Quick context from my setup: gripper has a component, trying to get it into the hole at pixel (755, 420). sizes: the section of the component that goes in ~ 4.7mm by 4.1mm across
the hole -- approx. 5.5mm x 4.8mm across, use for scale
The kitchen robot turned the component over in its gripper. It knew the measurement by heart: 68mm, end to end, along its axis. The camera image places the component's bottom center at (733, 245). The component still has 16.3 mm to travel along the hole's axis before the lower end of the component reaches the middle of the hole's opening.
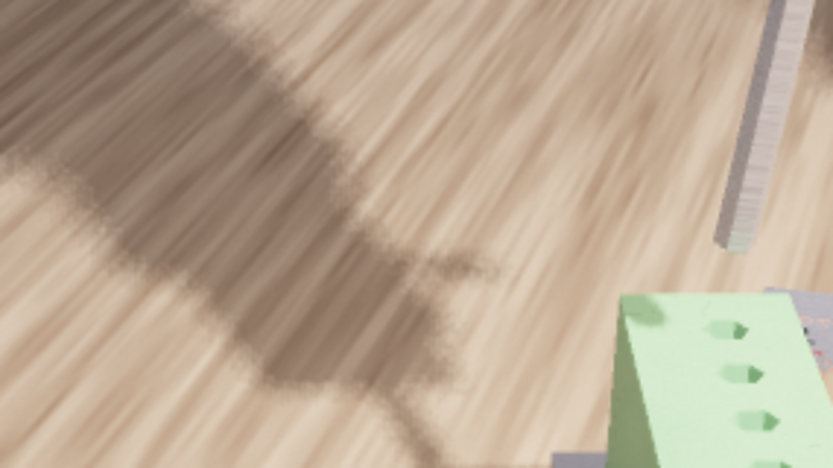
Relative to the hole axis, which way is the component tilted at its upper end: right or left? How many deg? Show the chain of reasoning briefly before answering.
Bottom at (733, 245)
20 mm back along its center line: (775, 73)
If it were straight, that would be at (749, 65)
The difference has a component of 26.0 px right
At about 9.59 px/mm, that's 26.0 / 9.59 = 2.7 mm
Its upper end leans asin(2.7 / 20) = 8° that way, so its bottom points left
=> Right, 8 degrees
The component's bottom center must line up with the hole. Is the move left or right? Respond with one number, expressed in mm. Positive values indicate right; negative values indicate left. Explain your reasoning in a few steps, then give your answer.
Bottom at (733, 245), hole at (755, 420)
Gap along the axis ≈ 16.3 mm
Pushed straight in, it lands at (720, 387)
Its miss has a component of 37.4 px left
Scale that way ≈ 9.45 px/mm
Offset = 37.4 / 9.45 = 4.0 mm
=> 4.0
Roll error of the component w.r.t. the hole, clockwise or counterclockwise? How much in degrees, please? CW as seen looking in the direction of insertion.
Unclear from this view: probably between 4 degrees clockwise and 27 degrees counterclockwise. I'd look again from closer, or from another side.
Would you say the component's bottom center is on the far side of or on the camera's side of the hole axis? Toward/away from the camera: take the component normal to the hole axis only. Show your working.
Bottom at (733, 245), hole at (755, 420)
Gap along the axis ≈ 16.3 mm
Pushed straight in, it lands at (720, 387)
Its miss has a component of 30.7 px away from the camera
Scale that way ≈ 4.29 px/mm
Offset = 30.7 / 4.29 = 7.2 mm
=> Far side
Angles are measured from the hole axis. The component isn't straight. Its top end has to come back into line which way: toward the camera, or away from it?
away
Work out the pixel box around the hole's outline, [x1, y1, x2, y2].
[730, 410, 780, 431]
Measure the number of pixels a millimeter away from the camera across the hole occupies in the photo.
4.4
